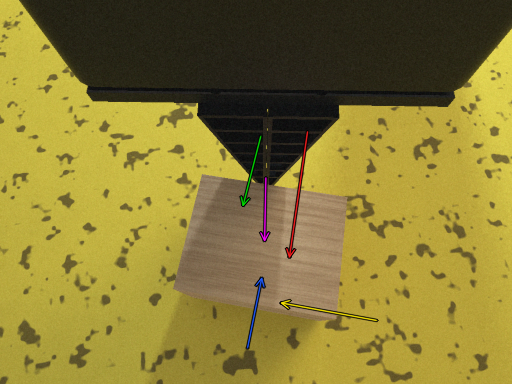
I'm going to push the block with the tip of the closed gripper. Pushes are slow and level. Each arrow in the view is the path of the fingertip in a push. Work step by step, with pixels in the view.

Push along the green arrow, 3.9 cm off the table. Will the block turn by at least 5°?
Center of mass: (263, 251)
Path: (260, 136) to (243, 205)
Looking along the push, its line passes 1.4 cm right of the center of mass.
Pushing on the right turns it counterclockwise.
Answer: Yes
